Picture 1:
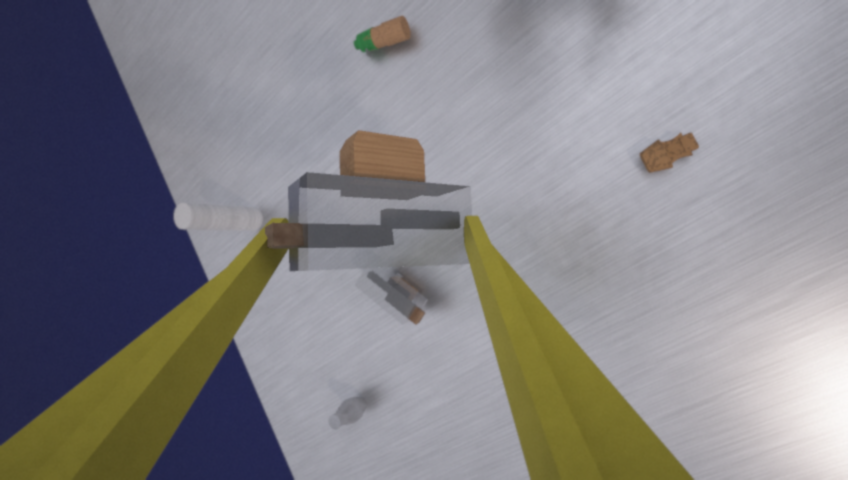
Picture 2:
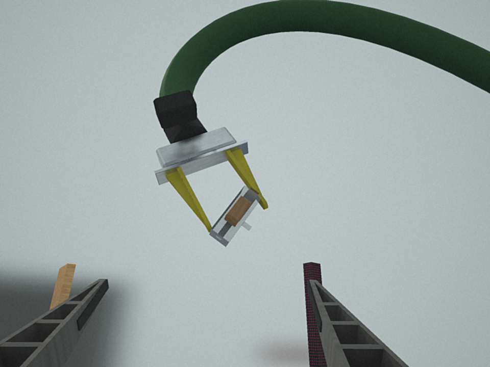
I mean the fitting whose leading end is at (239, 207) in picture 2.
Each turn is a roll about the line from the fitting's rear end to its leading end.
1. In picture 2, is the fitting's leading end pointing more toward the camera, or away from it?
toward
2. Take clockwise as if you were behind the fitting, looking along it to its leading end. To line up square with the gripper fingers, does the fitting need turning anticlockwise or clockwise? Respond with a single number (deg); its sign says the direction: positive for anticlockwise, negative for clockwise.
30
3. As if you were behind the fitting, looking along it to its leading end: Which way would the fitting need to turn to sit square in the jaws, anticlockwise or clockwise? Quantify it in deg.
anticlockwise, 30°
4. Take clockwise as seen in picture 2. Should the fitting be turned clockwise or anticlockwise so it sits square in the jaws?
clockwise
